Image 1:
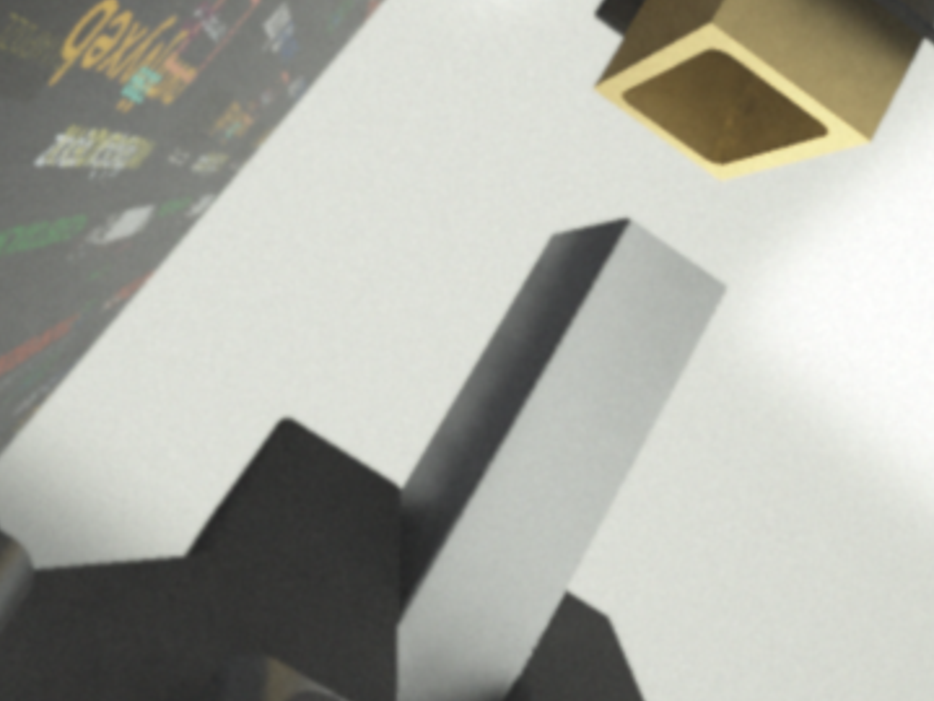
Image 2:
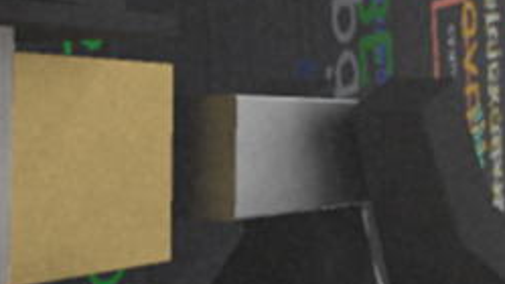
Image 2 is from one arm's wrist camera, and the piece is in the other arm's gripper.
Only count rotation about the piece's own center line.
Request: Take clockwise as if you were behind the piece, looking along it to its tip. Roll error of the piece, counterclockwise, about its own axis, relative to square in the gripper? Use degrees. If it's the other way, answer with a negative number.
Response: 0
